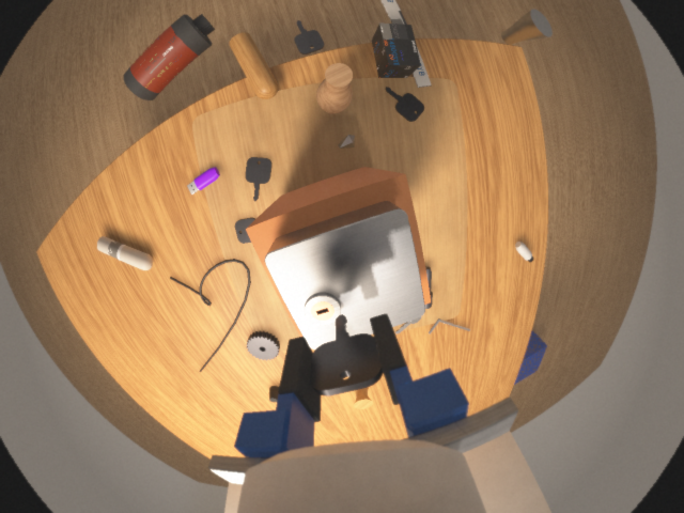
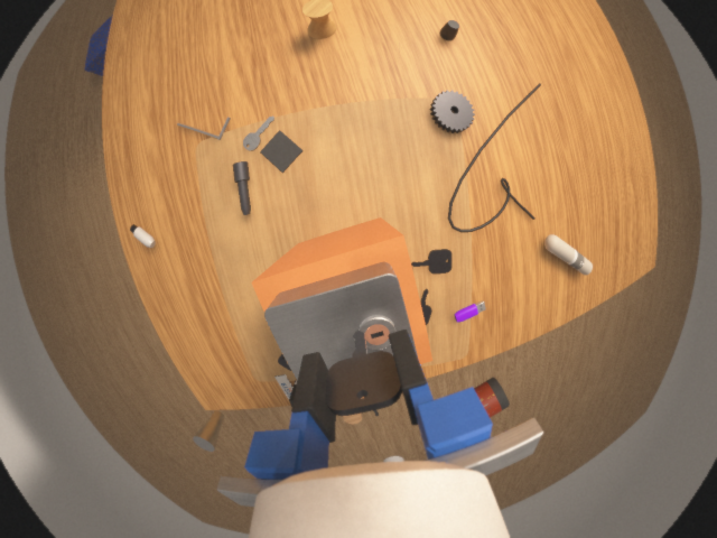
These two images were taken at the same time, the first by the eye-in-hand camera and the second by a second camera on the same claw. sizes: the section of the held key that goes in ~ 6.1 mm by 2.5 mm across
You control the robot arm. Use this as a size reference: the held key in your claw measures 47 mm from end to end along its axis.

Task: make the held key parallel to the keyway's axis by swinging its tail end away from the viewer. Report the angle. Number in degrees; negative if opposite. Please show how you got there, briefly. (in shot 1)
If it were straight, the held key would be seen about 37° from end-on
It's seen about 34° from end-on
Its tail end leans 37 - 34 = 3° toward the viewer, so its tip points away from the viewer
Answer: 3

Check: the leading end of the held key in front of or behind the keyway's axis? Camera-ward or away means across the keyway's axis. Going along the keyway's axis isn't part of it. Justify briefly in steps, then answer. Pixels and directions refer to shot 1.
Shot 1: tip at (341, 316), keyway at (322, 311)
Shot 2: tip at (358, 333), keyway at (377, 334)
Let g be the gap along the axis, d the offset away from shot 1's camera, and s the offset to the right in shot 1
s ≈ 9.4 mm
In shot 1 it looks 2.9 mm out along the axis: 0.59 g + 0.81 d - 0.05 s = 2.9
In shot 2 it looks -2.2 mm out along the axis: 0.52 g - 0.85 d - 0.11 s = -2.2
Solving: g = 2.1 mm, d = 2.6 mm
Answer: behind

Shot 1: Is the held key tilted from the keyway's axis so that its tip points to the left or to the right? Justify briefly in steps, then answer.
Tip at (341, 316)
30 mm back along its center line: (344, 357)
If it were straight, that would be at (347, 360)
The difference has a component of 2.5 px to the left
At about 2.48 px/mm, that's 2.5 / 2.48 = 1.0 mm
Its tail end leans asin(1.0 / 30) = 2° that way, so its tip points to the right
Answer: right
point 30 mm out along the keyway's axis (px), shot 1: (323, 353)
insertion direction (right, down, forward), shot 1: [-0.08, -0.39, 0.92]
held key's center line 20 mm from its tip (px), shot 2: (360, 359)
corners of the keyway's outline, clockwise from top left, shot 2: (370, 334), (382, 330), (384, 335), (371, 338)
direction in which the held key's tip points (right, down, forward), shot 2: [-0.05, -0.33, 0.94]
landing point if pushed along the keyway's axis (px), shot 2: (358, 330)
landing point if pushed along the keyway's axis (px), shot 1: (341, 314)
